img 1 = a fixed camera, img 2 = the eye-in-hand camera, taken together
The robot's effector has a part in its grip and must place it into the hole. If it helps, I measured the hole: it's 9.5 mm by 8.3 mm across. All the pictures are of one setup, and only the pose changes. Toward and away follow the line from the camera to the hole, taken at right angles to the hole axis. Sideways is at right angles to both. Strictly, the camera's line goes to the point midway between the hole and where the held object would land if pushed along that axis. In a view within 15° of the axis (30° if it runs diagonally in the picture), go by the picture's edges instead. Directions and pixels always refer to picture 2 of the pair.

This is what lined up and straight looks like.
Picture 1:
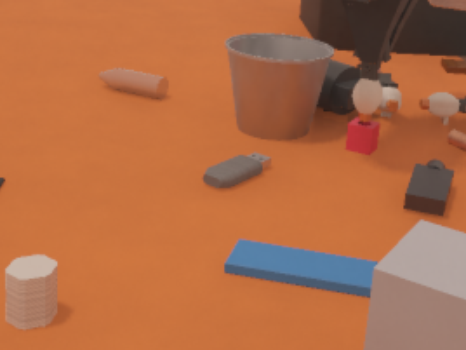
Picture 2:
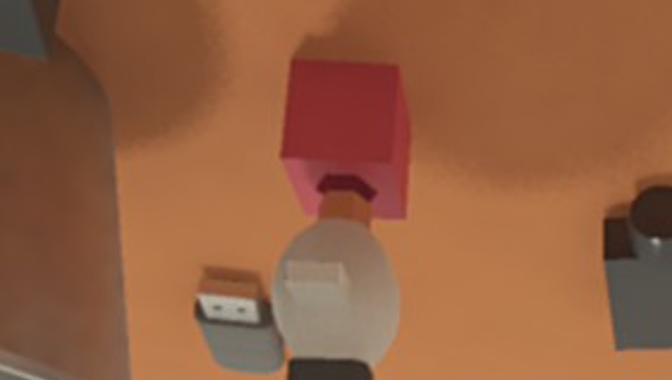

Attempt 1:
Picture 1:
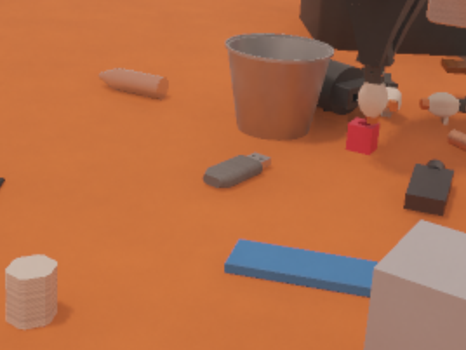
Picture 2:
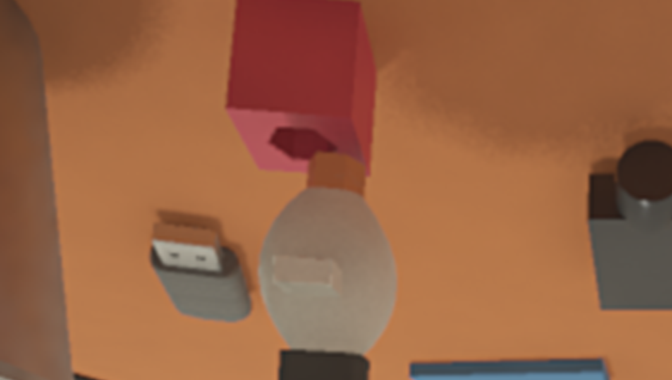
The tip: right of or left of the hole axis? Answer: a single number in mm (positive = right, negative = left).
4.8
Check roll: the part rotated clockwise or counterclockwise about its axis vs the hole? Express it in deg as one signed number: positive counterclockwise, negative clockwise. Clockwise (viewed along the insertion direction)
1

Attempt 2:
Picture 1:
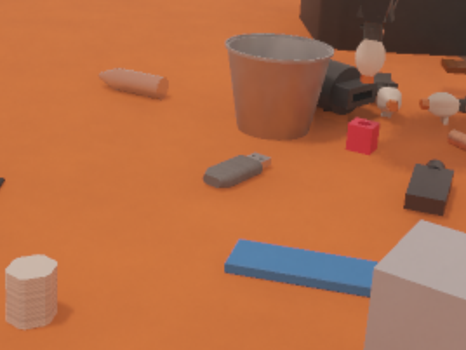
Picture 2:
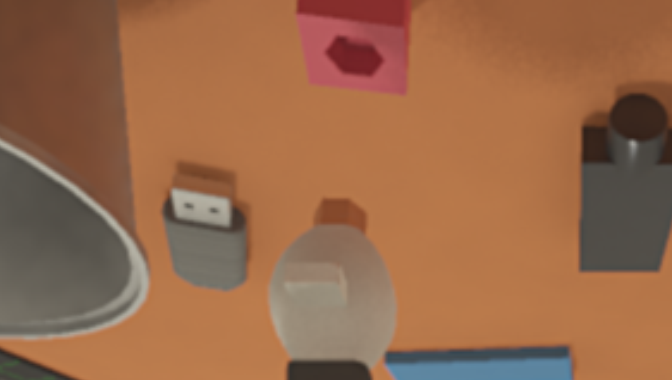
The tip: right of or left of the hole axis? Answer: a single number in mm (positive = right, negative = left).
-0.4
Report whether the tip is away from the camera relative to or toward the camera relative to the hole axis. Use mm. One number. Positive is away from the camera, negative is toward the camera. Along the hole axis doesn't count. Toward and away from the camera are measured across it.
2.3
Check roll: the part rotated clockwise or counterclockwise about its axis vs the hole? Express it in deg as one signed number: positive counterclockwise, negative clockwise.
6

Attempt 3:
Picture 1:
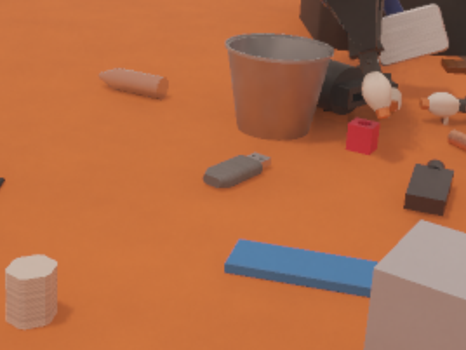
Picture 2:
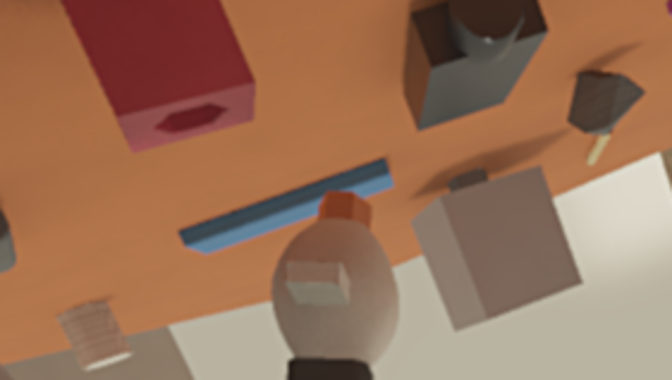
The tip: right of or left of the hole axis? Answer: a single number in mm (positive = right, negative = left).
14.8
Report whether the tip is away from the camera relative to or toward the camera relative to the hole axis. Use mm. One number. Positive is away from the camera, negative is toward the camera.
18.9
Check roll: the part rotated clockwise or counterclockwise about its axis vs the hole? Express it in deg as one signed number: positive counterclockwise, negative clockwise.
15

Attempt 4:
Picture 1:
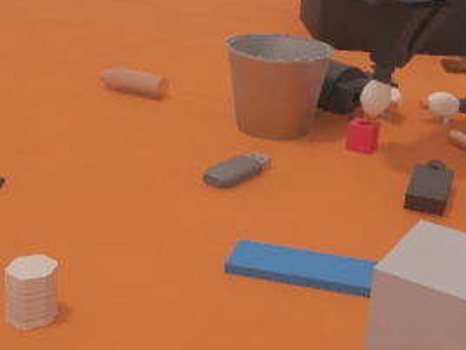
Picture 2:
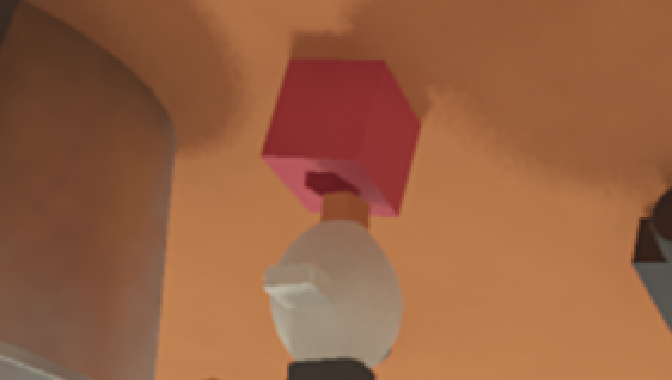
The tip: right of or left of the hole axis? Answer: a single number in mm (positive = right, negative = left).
2.7
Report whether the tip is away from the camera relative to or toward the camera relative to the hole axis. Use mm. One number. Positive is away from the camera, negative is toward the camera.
-1.6
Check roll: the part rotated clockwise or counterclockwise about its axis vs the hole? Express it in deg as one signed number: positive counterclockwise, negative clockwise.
0

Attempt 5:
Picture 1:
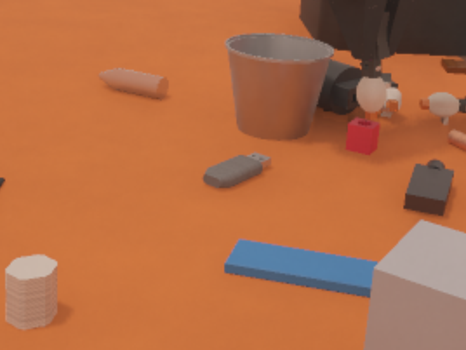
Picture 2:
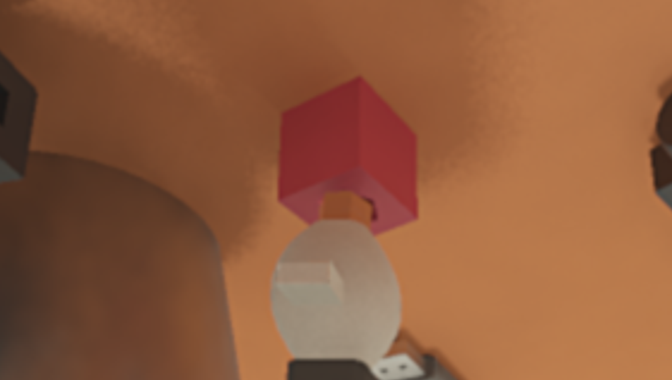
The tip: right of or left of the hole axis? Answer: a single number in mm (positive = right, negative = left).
-0.6
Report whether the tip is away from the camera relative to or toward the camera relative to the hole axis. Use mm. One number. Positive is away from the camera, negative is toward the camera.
-5.2
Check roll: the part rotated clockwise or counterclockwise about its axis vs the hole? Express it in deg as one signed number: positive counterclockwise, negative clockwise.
-23
